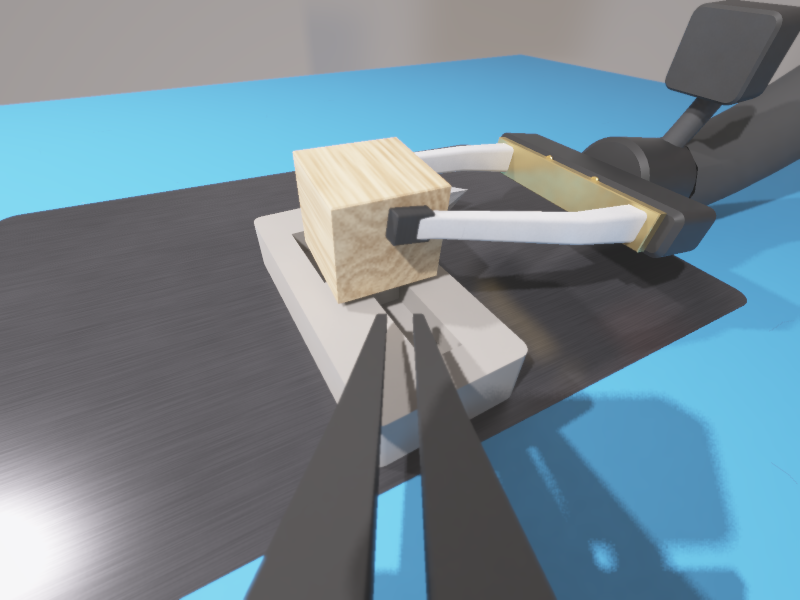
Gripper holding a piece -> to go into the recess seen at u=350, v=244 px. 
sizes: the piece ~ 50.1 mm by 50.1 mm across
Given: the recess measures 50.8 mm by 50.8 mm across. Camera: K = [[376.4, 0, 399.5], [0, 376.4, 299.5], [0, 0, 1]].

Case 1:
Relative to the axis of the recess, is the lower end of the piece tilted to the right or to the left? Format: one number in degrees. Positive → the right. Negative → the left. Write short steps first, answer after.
Lower end at (368, 258)
30 mm back along its center line: (368, 205)
If it were straight, that would be at (366, 203)
The difference has a component of 1.5 px to the right
At about 2.23 px/mm, that's 1.5 / 2.23 = 0.7 mm
Its top leans asin(0.7 / 30) = 1° that way, so its lower end points to the left
So: -1
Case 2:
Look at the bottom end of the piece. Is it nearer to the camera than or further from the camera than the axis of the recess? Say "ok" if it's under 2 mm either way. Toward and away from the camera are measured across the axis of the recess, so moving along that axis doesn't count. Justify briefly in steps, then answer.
Lower end at (368, 258), recess at (350, 244)
Gap along the axis ≈ 5.2 mm
Pushed straight in, it lands at (368, 266)
Its miss has a component of 22.9 px nearer to the camera
Scale that way ≈ 1.06 px/mm
Offset = 22.9 / 1.06 = 21.6 mm
So: nearer
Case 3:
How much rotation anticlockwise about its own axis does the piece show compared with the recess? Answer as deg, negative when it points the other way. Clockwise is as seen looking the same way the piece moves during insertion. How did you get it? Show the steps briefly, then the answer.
Across its lower end, its midline runs from (321, 270) to (411, 247)
Matched to the recess, that would run from (322, 272) to (410, 245)
So it's rolled about 4° clockwise
So: -4
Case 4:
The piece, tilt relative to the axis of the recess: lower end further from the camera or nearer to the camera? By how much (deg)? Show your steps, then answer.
If it were straight, the piece would be seen about 55° from end-on
It's seen about 51° from end-on
Its top leans 55 - 51 = 4° nearer to the camera, so its lower end points further from the camera
So: further, 4 degrees
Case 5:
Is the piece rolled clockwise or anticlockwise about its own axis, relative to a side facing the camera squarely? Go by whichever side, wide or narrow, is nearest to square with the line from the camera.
anticlockwise
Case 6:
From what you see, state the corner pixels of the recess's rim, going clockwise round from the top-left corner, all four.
(291, 234), (370, 214), (413, 255), (324, 282)
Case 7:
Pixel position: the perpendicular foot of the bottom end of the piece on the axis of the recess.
(350, 236)
